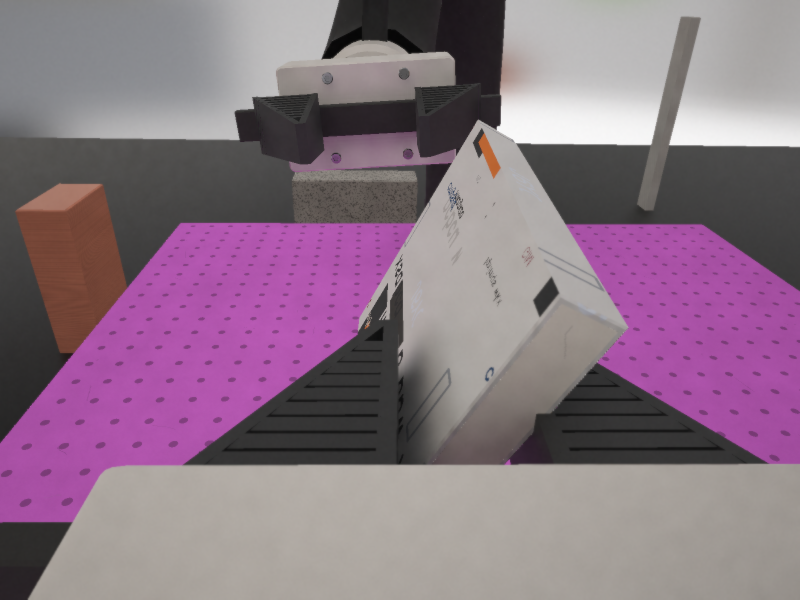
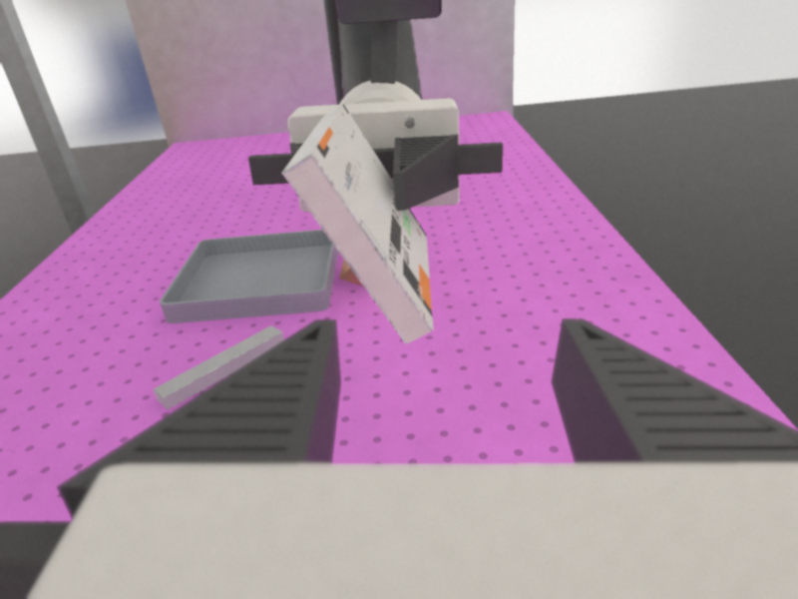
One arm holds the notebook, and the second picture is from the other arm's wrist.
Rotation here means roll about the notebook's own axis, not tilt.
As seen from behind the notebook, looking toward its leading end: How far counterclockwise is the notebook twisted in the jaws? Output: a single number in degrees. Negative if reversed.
-29
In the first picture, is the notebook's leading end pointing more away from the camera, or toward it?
Away
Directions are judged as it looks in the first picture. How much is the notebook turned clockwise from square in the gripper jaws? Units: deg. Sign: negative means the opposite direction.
29
